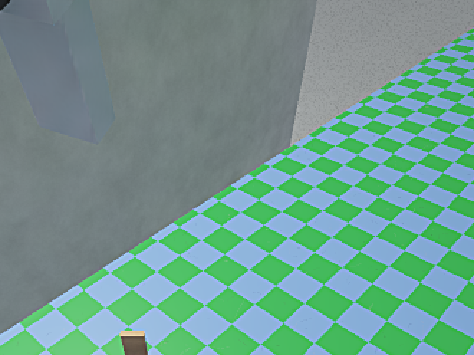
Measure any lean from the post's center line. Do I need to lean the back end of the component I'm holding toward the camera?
No.
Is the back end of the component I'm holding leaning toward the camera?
Yes.
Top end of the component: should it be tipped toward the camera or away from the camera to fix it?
away
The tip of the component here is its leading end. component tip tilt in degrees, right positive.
4.7
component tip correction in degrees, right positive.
-4.7
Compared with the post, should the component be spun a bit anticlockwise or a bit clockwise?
anticlockwise
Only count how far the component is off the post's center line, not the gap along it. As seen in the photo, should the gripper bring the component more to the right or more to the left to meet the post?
It should bring it more to the right.
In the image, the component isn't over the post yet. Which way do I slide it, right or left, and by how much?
Right, 2 mm
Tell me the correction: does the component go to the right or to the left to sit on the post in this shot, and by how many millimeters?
To the right, 2 millimeters
